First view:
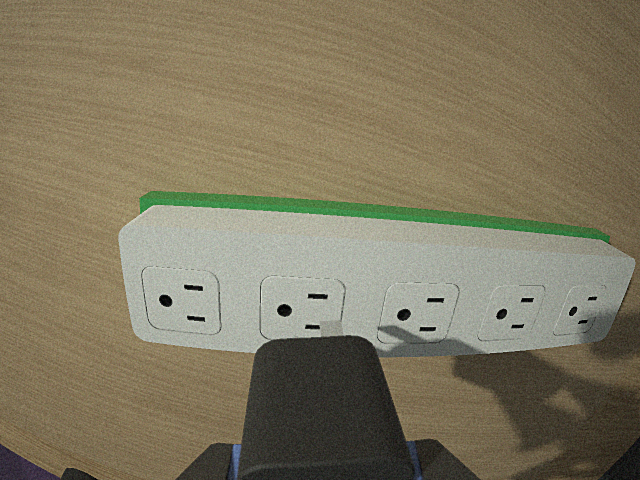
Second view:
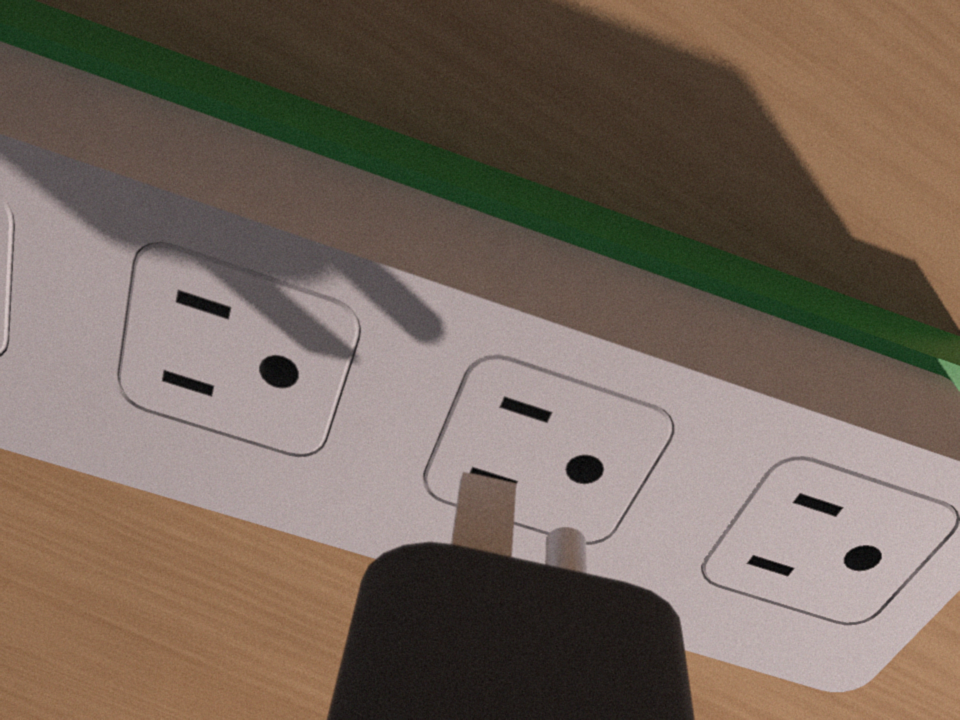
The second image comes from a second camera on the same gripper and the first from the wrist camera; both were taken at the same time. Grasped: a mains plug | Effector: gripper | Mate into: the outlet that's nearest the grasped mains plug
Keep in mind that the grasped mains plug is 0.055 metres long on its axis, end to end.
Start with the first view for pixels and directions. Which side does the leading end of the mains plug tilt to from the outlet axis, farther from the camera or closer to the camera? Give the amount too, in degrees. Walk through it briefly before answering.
If it were straight, the mains plug would be seen about 37° from end-on
It's seen about 35° from end-on
Its back end leans 37 - 35 = 2° closer to the camera, so its leading end points farther from the camera
=> farther, 2°
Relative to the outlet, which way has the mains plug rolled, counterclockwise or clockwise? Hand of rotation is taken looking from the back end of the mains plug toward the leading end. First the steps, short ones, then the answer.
Across its leading end, its midline runs from (287, 341) to (339, 338)
Matched to the outlet, that would run from (287, 339) to (339, 341)
So it's rolled about 6° counterclockwise
=> counterclockwise
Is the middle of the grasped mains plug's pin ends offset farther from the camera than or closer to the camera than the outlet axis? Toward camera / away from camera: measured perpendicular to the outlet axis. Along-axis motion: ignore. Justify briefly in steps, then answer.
The first view: leading end at (313, 340), outlet at (301, 311)
The second view: leading end at (517, 527), outlet at (544, 456)
Let g be the gap along the axis, d the offset away from the first view's camera, and s the offset to the right in the first view
s ≈ 3.5 mm
In the first view it looks 9.1 mm out along the axis: 0.53 g + 0.85 d - 0.02 s = 9.1
In the second view it looks 8.4 mm out along the axis: 0.63 g - 0.75 d - 0.21 s = 8.4
Solving: g = 15.7 mm, d = 1.0 mm
=> farther
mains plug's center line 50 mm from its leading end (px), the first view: (325, 476)
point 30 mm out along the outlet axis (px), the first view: (302, 368)
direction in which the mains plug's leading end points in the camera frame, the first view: [-0.06, -0.32, 0.95]
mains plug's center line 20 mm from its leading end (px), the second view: (509, 673)
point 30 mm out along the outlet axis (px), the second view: (544, 636)
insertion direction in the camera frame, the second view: [0.06, -0.54, 0.84]
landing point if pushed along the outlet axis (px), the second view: (521, 445)
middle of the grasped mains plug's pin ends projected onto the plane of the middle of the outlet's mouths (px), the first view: (311, 313)
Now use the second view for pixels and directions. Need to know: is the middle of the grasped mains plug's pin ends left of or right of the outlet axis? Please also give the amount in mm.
left, 3.2 mm
